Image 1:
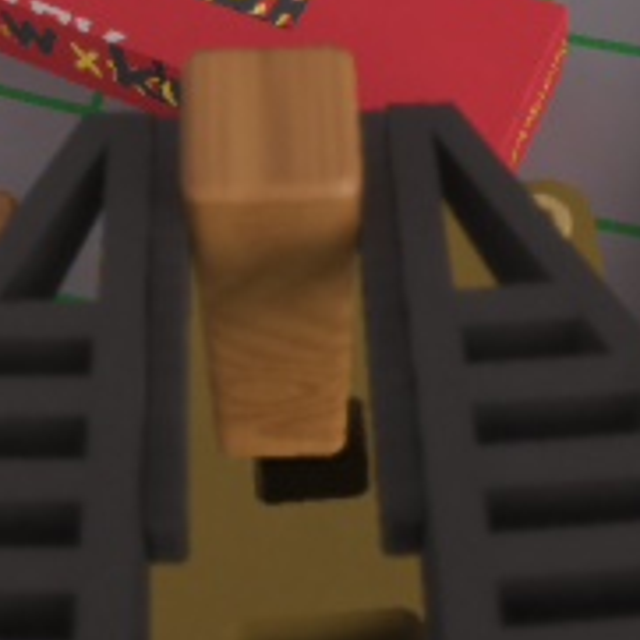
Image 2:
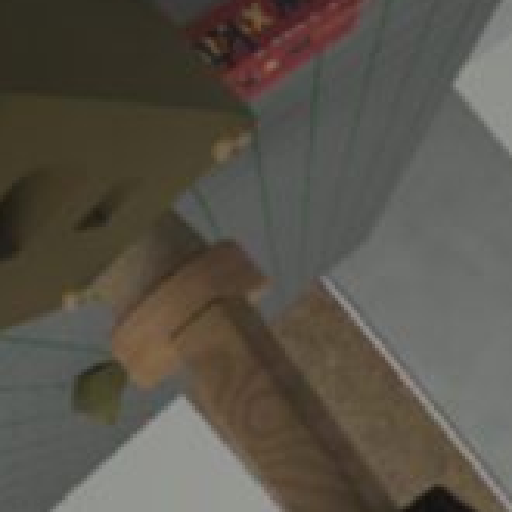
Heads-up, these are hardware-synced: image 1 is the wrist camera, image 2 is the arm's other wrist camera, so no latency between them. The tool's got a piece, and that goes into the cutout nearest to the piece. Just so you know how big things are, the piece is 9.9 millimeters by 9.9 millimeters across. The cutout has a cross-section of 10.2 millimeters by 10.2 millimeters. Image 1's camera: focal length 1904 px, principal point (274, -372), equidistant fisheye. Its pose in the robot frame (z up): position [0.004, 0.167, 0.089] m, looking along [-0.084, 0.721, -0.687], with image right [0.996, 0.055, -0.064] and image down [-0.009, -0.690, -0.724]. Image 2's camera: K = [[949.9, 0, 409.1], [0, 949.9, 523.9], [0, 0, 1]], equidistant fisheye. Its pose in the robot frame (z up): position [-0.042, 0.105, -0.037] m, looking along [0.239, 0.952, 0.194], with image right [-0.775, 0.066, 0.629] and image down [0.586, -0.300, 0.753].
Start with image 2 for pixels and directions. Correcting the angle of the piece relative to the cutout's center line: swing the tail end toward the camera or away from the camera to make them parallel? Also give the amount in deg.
Away, 3 deg
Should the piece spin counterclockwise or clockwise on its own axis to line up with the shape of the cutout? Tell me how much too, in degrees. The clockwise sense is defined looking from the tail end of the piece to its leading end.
Counterclockwise, 2 deg
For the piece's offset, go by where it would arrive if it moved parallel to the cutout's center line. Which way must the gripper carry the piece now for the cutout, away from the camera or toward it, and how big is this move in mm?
Away from the camera, 4.4 mm.
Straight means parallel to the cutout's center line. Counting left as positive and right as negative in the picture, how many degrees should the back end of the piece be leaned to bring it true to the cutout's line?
-4°
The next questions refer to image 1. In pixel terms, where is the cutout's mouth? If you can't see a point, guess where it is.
(308, 447)
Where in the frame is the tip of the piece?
(279, 399)
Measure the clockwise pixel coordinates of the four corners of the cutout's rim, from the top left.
(248, 401), (361, 391), (370, 494), (254, 503)
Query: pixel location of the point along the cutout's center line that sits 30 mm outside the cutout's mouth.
(289, 303)
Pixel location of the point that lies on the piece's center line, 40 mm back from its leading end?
(271, 184)
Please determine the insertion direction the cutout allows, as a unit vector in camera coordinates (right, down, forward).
[0.06, 0.72, 0.69]
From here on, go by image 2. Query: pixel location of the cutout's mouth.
(112, 203)
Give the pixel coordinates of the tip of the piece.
(204, 314)
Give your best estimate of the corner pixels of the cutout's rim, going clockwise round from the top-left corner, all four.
(121, 180), (152, 177), (105, 225), (72, 231)
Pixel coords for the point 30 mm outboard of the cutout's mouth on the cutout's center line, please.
(248, 366)
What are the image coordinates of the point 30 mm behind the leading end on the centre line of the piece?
(336, 496)
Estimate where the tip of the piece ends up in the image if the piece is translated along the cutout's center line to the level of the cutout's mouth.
(106, 197)
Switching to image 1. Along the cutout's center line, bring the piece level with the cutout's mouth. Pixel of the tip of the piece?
(294, 490)
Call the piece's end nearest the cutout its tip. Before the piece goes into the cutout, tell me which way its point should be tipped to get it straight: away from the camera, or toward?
Toward
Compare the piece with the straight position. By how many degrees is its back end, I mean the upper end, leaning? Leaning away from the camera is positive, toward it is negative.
-4°
